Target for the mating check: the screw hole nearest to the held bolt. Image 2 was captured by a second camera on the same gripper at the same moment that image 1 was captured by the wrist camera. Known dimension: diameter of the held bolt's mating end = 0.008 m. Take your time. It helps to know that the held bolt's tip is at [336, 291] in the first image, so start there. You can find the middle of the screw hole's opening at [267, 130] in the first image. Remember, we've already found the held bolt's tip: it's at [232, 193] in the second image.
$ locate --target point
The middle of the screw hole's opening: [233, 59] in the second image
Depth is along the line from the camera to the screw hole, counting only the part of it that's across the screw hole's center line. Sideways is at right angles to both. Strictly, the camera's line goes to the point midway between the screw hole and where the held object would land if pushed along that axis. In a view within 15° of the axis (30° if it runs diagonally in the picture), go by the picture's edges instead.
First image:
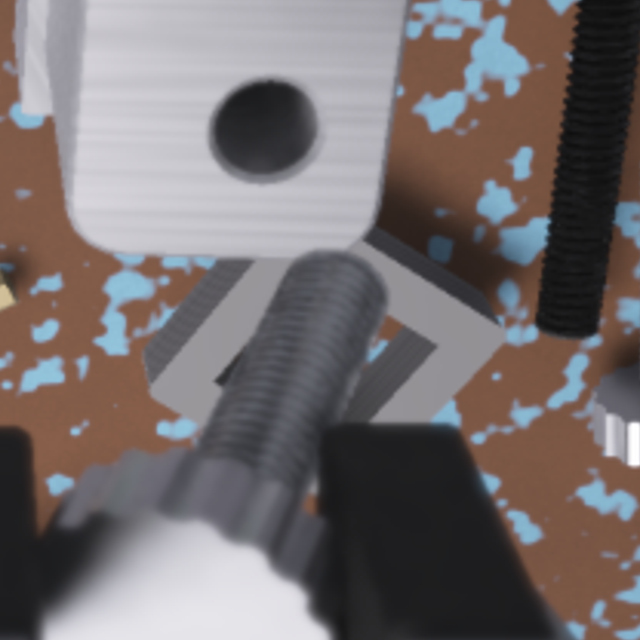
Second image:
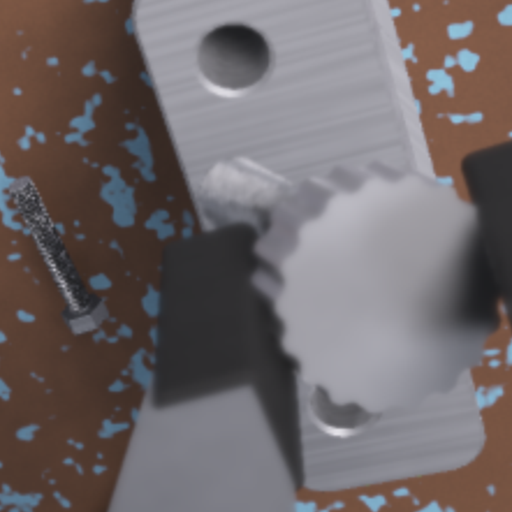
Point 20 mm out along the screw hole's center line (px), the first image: [303, 216]
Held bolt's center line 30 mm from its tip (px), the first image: [216, 541]
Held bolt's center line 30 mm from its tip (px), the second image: [346, 265]
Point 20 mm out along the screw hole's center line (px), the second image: [233, 130]
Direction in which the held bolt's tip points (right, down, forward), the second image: [-0.17, -0.14, 0.98]
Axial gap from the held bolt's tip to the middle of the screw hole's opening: 0.0346 m
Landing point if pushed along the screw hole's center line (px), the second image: [233, 60]
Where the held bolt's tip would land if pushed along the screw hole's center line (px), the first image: [267, 129]

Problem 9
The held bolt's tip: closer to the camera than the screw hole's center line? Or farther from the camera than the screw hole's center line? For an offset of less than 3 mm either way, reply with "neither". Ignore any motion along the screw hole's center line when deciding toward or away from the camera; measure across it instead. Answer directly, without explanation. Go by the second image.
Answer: neither

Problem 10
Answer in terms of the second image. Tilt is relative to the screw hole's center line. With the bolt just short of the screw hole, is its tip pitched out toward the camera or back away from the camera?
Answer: Back away from the camera

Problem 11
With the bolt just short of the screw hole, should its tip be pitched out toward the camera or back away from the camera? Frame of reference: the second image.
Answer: Out toward the camera
